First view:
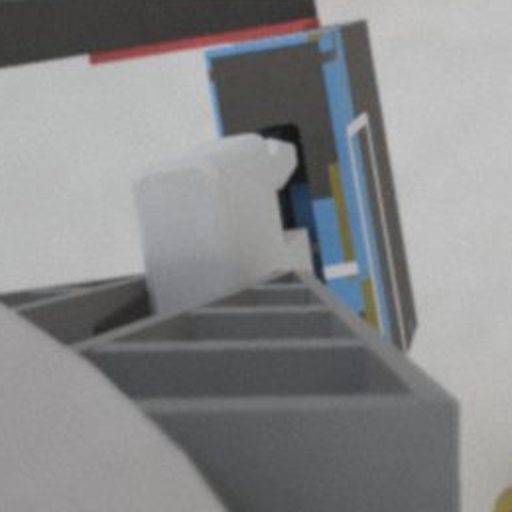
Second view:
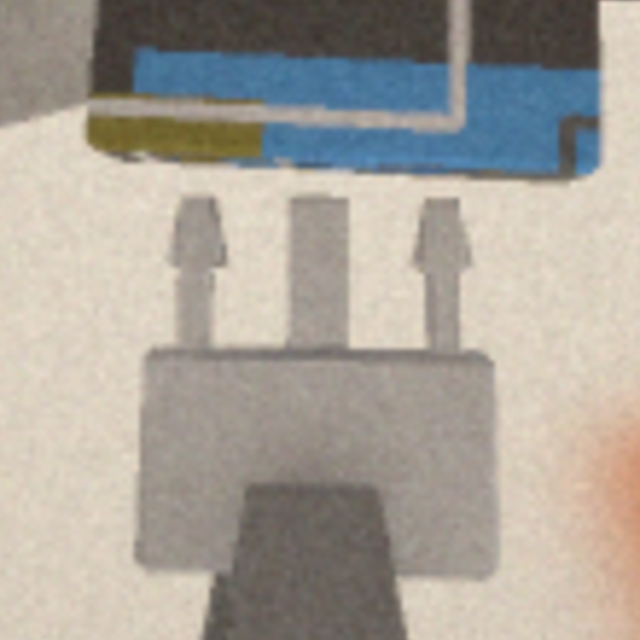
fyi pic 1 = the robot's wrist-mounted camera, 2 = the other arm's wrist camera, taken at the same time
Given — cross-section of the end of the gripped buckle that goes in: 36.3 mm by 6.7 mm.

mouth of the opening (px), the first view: (294, 245)
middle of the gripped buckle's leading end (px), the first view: (288, 254)
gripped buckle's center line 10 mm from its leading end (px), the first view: (270, 271)
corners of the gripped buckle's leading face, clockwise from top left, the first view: (249, 150), (293, 143), (328, 359), (284, 366)
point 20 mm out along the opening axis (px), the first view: (259, 285)
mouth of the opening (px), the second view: (324, 166)
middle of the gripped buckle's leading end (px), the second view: (319, 197)
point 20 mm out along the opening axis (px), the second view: (316, 339)
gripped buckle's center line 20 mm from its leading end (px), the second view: (318, 373)
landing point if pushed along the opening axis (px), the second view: (321, 166)
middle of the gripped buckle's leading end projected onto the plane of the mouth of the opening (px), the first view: (294, 248)

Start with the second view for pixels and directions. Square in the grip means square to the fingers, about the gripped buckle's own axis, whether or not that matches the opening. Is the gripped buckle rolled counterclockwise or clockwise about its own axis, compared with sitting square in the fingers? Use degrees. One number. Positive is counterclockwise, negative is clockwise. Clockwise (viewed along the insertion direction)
8.5

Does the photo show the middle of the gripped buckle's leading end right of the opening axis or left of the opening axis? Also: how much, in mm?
0.4 mm left

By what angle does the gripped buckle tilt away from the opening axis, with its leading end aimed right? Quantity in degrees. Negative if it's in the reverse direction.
-2.2

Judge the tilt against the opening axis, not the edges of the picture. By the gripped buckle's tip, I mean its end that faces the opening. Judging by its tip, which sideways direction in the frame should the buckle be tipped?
Right

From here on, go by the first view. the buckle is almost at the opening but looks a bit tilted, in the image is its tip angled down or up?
its tip is angled down.

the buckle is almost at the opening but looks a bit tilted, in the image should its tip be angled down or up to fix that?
its tip should be angled up.
